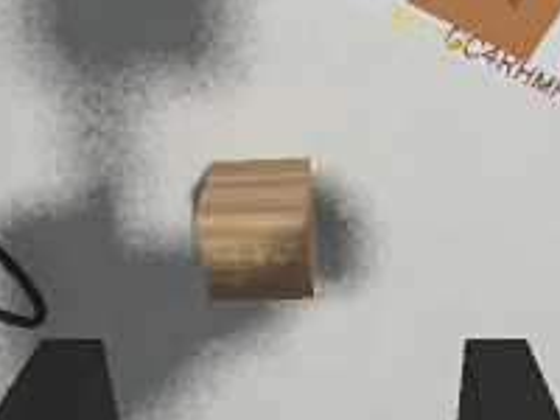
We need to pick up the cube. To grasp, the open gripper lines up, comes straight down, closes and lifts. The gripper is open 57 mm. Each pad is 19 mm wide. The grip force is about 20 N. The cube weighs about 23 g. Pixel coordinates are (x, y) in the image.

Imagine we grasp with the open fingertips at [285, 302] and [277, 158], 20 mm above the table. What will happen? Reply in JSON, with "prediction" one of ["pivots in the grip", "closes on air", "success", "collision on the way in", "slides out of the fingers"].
{"prediction": "success"}
